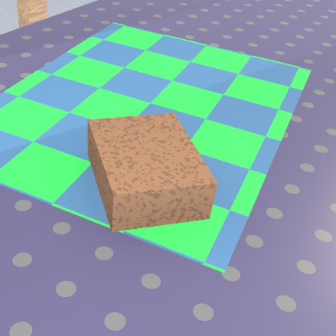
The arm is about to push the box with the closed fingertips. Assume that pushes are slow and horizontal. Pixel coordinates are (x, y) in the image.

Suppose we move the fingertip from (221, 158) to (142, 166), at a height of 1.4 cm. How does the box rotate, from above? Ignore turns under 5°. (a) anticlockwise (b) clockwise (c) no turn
c
